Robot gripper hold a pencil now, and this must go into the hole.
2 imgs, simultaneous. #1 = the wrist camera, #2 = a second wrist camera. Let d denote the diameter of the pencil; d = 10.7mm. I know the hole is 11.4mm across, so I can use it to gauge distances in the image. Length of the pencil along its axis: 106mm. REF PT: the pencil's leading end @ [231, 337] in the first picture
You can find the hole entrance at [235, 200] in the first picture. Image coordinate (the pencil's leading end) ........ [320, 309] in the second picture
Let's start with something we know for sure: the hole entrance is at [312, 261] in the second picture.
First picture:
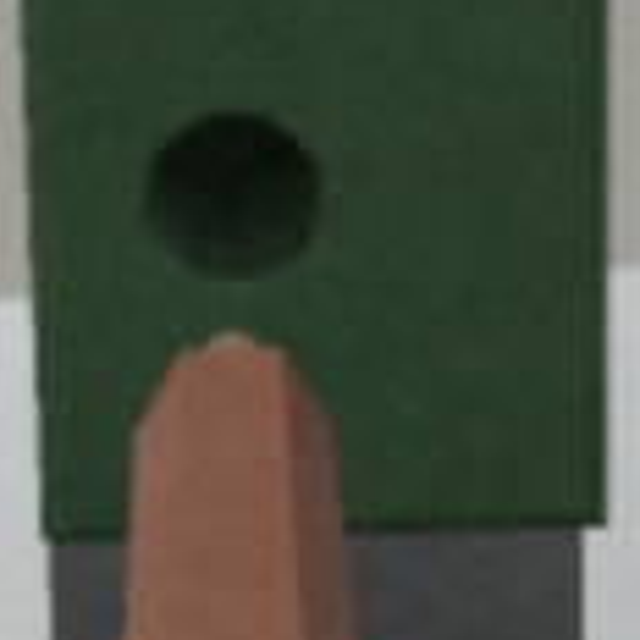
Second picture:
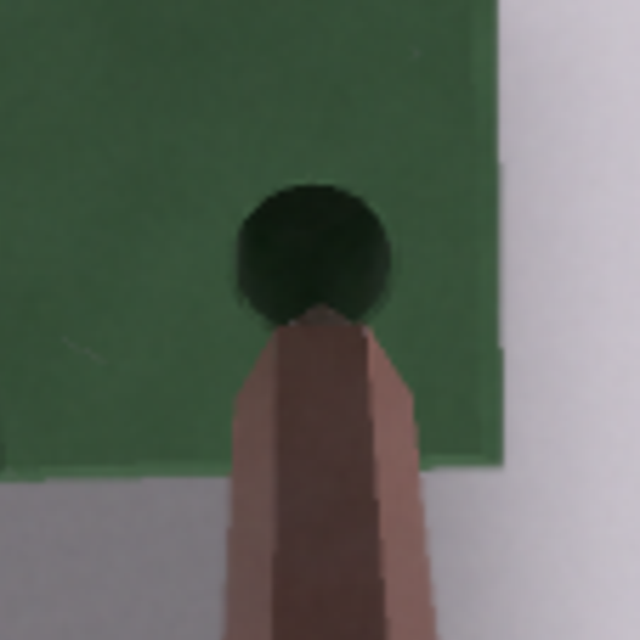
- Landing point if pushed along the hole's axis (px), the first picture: [228, 245]
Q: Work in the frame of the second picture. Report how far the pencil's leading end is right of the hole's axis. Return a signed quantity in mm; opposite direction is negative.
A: 0.5
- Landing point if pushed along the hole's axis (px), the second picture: [318, 221]
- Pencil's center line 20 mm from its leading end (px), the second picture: [323, 417]
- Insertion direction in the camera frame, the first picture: [-0.01, -0.20, 0.98]
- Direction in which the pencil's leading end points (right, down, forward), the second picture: [-0.01, -0.20, 0.98]
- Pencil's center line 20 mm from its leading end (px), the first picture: [234, 451]
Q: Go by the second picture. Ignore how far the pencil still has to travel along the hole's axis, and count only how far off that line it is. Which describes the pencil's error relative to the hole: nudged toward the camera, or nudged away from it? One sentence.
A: It's nudged toward the camera.
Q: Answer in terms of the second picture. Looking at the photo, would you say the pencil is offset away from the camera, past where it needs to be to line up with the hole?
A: No
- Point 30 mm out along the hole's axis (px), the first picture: [240, 343]
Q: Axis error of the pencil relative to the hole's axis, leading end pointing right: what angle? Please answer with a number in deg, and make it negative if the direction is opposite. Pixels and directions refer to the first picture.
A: 0
